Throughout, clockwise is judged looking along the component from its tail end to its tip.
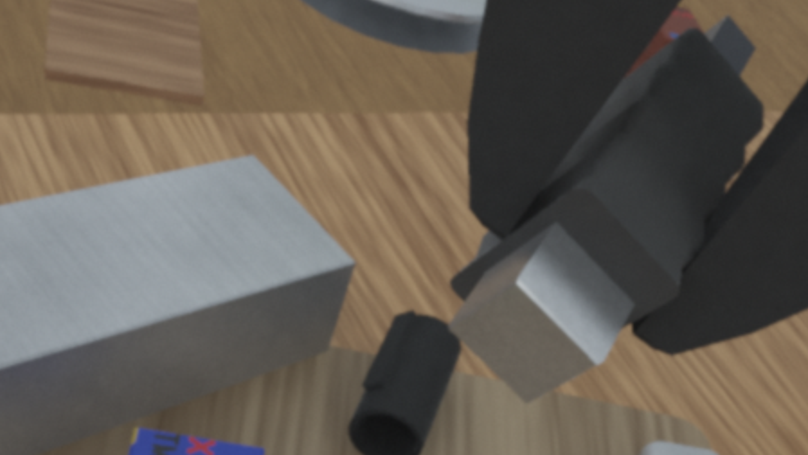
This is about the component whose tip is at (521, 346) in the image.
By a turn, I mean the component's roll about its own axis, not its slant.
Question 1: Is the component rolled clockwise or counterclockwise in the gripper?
counterclockwise

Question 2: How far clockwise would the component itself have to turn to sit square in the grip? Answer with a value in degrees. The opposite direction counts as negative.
12

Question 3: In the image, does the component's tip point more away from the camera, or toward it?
toward
